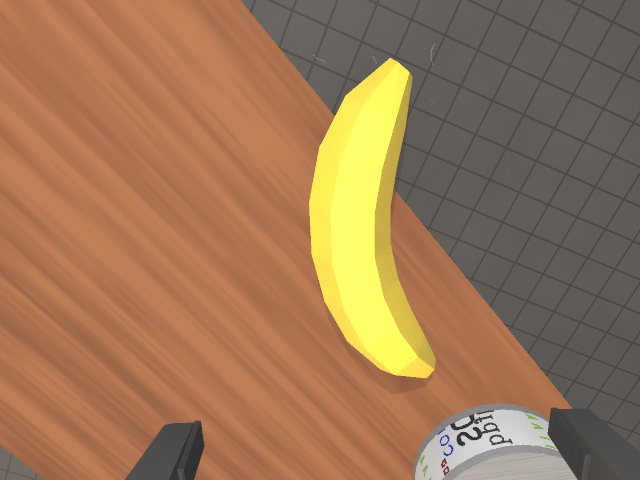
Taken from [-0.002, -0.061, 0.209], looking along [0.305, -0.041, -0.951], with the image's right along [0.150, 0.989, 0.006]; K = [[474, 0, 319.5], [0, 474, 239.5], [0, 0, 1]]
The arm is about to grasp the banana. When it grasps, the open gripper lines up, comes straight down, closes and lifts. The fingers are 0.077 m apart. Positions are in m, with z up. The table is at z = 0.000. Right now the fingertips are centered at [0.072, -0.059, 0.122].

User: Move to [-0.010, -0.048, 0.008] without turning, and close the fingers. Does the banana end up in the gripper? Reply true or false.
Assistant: false

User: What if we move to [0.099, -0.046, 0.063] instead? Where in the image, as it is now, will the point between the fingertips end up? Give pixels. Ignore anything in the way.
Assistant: [401, 373]

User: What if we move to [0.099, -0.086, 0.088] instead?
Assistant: [284, 434]

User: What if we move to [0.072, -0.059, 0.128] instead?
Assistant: [379, 448]

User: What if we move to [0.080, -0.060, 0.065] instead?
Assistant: [354, 335]
